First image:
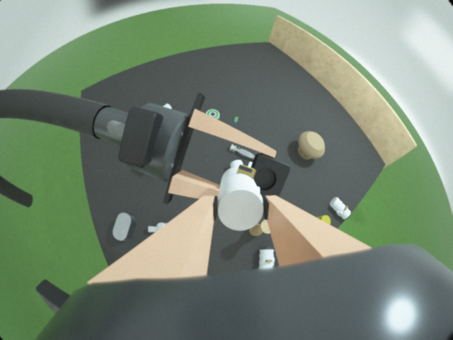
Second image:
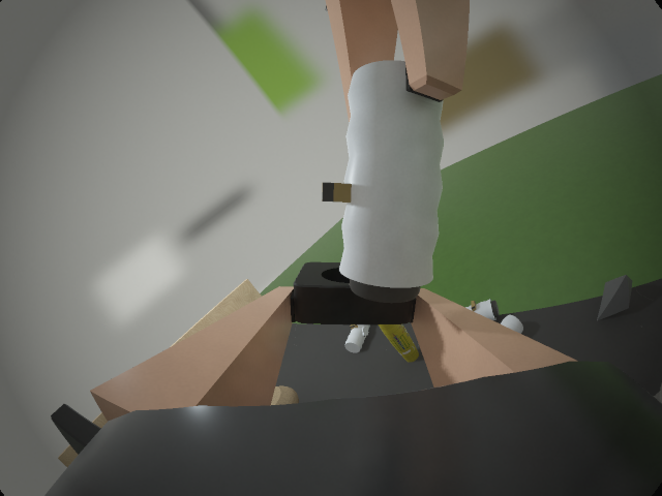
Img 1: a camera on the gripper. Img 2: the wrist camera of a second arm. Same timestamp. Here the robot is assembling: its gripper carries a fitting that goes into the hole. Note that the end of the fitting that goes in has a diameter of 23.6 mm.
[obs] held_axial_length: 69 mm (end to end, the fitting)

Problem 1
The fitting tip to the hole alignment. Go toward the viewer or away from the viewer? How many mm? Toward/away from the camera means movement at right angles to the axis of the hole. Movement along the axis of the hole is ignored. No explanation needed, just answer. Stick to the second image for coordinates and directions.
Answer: 26 mm away
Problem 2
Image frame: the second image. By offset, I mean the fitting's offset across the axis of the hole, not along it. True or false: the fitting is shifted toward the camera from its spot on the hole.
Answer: True
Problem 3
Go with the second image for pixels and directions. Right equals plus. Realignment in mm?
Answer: -14 mm
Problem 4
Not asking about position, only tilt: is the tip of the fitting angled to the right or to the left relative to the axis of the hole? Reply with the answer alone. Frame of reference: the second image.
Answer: left
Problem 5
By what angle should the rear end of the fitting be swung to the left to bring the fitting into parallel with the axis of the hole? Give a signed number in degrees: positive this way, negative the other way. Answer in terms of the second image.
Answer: 2
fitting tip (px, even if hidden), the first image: [236, 180]
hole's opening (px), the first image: [265, 179]
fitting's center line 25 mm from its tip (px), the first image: [237, 188]
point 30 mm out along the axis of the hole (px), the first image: [272, 187]
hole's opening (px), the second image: [348, 274]
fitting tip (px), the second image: [384, 289]
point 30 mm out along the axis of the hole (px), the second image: [350, 204]
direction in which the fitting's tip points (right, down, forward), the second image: [-0.05, 0.98, 0.19]
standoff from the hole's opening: 3 mm
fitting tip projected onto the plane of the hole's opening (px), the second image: [383, 298]
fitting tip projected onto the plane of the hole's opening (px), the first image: [236, 180]
